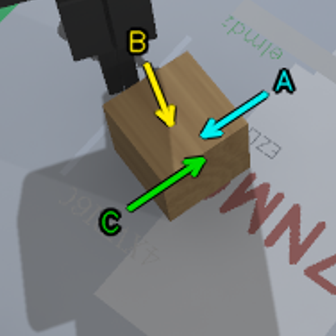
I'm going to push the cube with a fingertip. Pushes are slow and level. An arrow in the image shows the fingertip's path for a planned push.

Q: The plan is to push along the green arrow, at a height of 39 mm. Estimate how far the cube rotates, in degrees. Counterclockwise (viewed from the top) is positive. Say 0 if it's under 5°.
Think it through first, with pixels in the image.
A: The push goes from [130, 208] to [201, 160].
In the image, it goes mostly right.
The center of mass is at [178, 137]. Projected to the push's height, it's at [175, 120].
The push's line passes below the center of mass.
Pushing right, below the center of mass, turns it counterclockwise.
Answer: 38
